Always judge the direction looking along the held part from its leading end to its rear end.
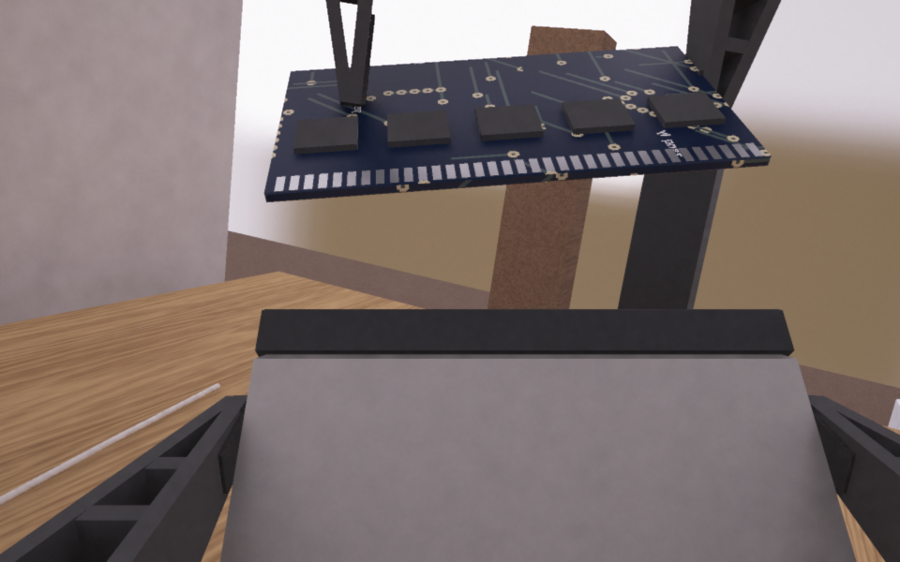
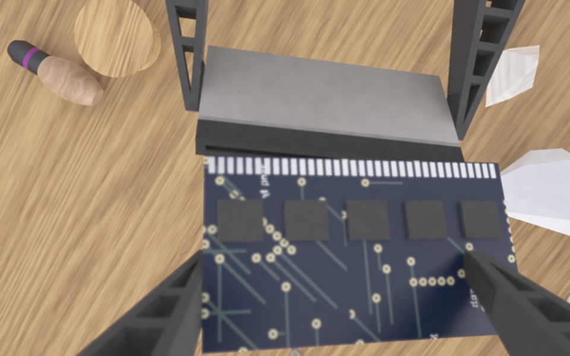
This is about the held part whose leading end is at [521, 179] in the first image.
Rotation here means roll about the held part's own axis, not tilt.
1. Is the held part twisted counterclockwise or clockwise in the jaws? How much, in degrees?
Counterclockwise, 12°
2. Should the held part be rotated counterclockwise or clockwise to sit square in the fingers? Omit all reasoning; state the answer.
Clockwise
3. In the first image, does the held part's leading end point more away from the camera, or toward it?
Toward
